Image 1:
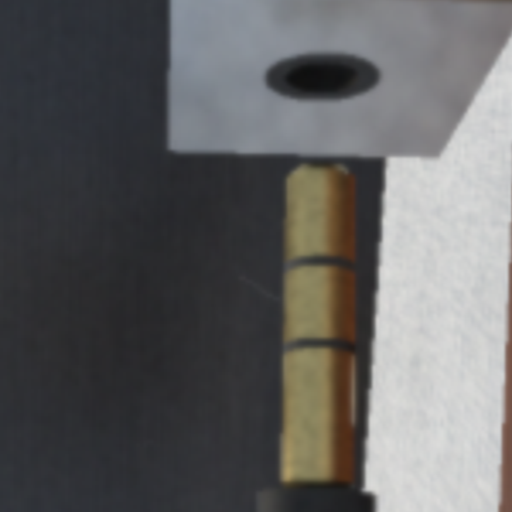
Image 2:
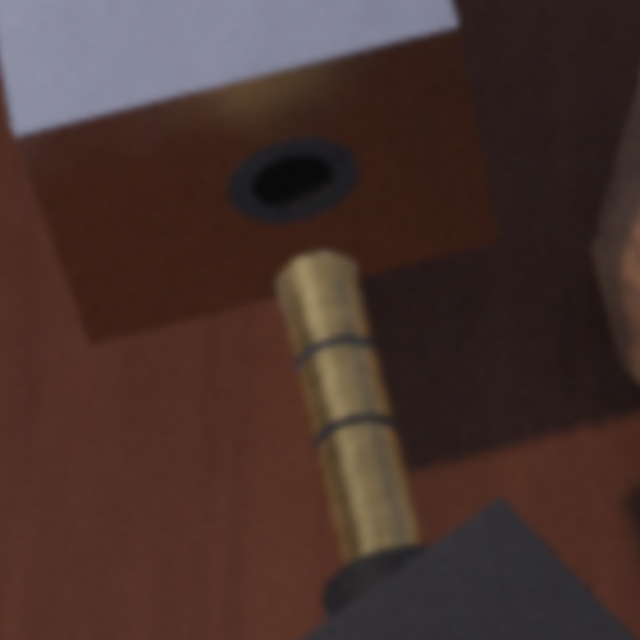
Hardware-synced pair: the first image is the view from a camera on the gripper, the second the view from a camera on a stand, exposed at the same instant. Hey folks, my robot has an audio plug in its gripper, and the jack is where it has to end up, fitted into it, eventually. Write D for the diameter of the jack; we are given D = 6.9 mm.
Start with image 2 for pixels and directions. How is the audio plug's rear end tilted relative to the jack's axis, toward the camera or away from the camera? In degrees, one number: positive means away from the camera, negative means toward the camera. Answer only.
0
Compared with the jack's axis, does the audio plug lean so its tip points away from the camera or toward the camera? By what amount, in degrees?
0°
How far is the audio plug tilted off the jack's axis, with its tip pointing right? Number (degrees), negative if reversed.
0
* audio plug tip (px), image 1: (321, 170)
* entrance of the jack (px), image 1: (322, 77)
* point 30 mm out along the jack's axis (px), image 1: (318, 393)
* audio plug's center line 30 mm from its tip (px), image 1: (317, 494)
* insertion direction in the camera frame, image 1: [0.03, -0.99, 0.17]
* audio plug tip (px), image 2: (314, 268)
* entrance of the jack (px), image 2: (293, 181)
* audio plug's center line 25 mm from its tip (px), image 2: (377, 529)
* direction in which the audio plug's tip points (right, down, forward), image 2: [-0.27, -0.74, 0.61]
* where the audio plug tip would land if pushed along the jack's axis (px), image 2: (292, 181)
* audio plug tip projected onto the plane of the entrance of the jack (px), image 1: (321, 77)
